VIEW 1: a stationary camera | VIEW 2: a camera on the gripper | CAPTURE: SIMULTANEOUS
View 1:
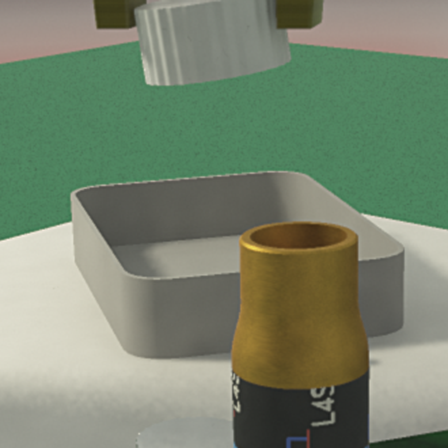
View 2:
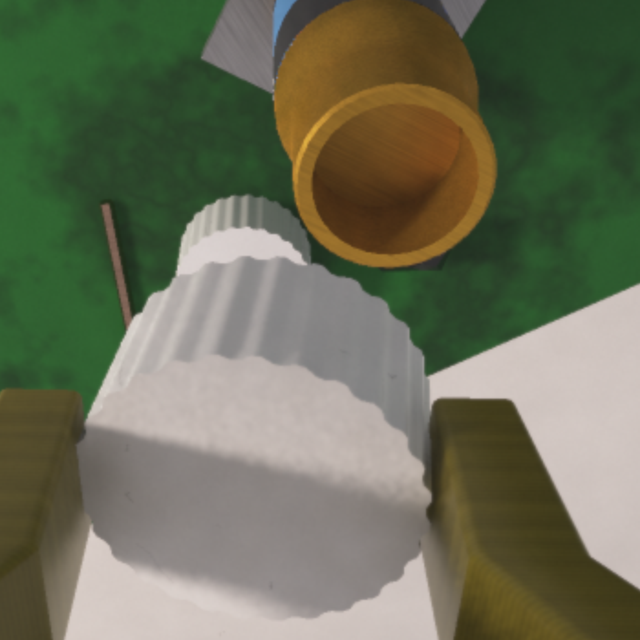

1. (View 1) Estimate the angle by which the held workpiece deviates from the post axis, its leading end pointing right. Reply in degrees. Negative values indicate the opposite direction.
7
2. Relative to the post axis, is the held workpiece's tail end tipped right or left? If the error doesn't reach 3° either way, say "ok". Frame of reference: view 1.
left
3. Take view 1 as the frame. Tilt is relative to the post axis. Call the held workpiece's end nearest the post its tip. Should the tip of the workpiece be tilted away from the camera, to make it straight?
Yes
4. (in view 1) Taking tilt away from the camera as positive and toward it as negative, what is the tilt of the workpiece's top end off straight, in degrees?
+2°
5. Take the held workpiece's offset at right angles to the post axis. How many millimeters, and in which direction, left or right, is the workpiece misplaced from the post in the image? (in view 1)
21 mm, left
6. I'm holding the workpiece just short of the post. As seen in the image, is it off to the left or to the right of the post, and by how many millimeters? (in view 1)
To the left, 21 mm
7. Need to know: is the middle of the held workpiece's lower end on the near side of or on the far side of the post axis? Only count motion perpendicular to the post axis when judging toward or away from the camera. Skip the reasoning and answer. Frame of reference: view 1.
near side
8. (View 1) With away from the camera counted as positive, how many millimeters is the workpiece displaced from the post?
-3 mm
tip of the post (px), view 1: x=298, y=235
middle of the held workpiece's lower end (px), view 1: x=218, y=70
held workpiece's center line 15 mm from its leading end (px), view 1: x=209, y=15
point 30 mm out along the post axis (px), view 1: x=297, y=131
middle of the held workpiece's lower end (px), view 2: x=271, y=391
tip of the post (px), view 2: x=394, y=182
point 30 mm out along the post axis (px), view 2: x=418, y=277
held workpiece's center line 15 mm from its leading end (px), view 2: x=254, y=470
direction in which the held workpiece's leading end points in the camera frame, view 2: [0.15, -0.55, 0.82]
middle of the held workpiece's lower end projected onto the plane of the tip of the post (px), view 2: x=271, y=216
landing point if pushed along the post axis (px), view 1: x=223, y=240
